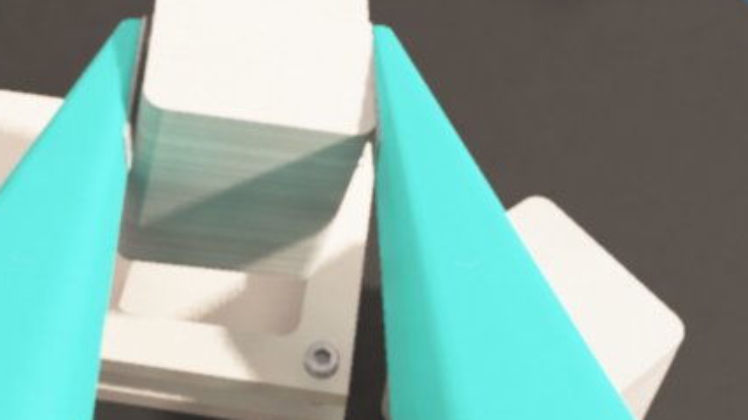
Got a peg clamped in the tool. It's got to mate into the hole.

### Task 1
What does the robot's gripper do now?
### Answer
Tilt the peg's top 10 degrees left and 2 degrees away from the camera, pivoting on its bottom. Roll it 9 degrees clockwise, as seen from its top. Move the peg 4.6 mm away from the camera. Then slide it straight in.
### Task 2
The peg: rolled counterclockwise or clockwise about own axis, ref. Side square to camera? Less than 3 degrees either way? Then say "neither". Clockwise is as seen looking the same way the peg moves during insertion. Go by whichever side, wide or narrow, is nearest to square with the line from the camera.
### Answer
Counterclockwise
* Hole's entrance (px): (223, 245)
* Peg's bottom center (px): (222, 185)
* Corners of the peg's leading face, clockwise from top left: (137, 99), (314, 124), (317, 281), (112, 259)
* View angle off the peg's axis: 38 degrees
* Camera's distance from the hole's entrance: 22.3 cm
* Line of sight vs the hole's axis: 36 degrees
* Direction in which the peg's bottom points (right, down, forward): [-0.24, 0.75, 0.61]
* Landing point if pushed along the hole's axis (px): (221, 264)
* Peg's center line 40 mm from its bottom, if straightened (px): (223, 28)
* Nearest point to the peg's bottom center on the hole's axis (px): (224, 166)
